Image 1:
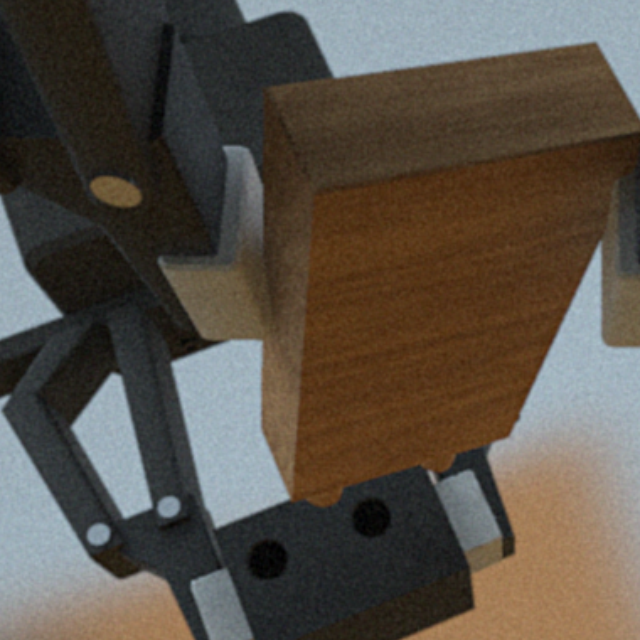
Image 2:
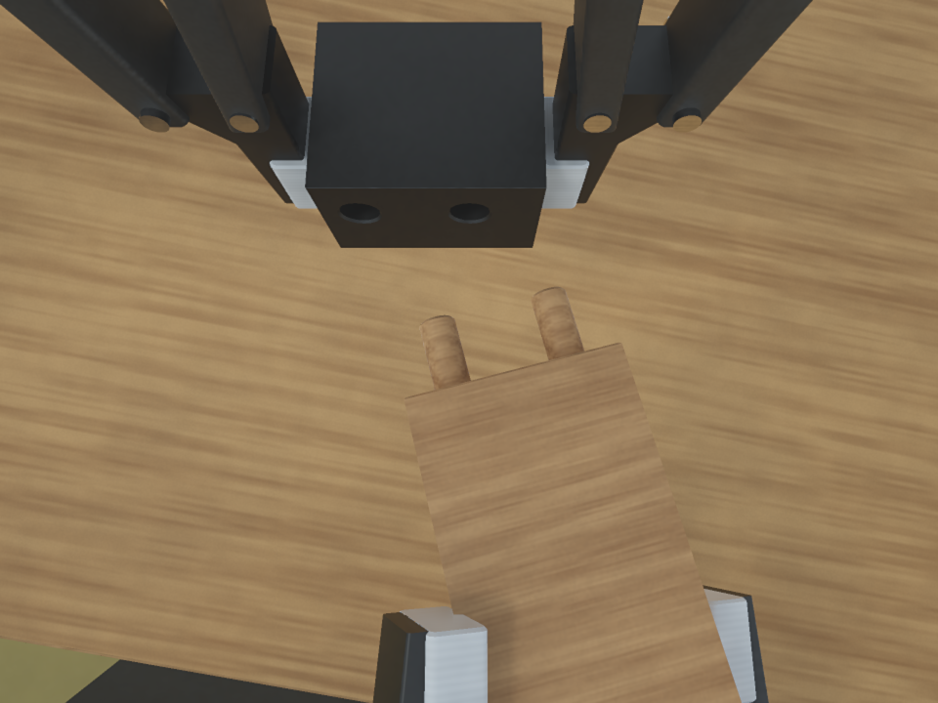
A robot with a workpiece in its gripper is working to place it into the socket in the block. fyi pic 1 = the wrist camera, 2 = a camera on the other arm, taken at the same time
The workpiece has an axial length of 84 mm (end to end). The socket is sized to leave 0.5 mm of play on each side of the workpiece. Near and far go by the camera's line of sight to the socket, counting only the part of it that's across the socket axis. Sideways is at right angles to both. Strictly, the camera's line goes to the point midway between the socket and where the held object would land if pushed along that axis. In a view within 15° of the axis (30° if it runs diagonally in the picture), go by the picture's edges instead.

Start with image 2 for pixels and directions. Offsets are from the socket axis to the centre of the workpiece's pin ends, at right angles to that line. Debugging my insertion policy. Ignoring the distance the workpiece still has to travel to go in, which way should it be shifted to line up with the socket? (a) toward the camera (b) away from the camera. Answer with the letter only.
b

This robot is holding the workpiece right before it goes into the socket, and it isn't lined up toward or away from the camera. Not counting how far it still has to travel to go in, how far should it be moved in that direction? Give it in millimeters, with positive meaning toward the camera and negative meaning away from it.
-0.9 mm

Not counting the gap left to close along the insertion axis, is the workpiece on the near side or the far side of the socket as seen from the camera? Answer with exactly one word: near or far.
near

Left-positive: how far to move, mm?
15.3 mm

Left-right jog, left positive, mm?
15.3 mm

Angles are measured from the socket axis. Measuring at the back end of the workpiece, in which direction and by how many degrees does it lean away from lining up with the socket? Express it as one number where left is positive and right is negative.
-15°

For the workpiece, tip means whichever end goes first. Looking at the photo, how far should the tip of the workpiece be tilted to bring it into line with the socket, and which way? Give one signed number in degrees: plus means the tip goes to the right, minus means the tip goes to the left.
15°

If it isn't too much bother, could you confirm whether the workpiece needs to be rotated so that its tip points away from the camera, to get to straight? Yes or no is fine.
No

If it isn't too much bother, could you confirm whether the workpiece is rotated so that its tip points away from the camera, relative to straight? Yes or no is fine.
Yes

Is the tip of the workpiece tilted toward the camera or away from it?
away
